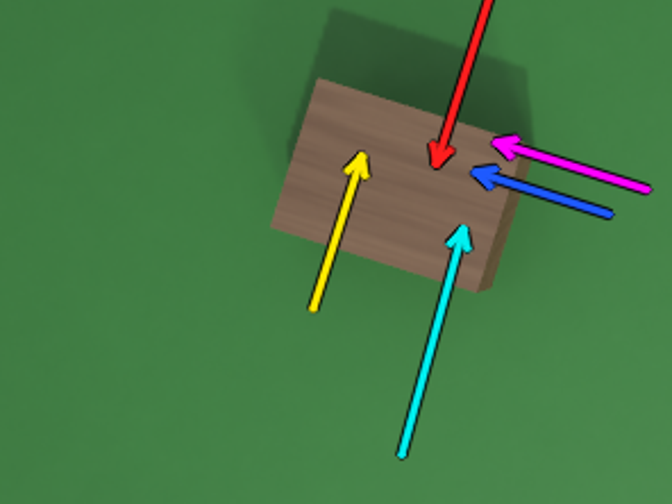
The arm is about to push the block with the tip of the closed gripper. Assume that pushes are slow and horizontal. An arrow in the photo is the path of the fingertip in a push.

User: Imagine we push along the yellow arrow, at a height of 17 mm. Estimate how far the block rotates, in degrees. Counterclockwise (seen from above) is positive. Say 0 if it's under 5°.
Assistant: -35
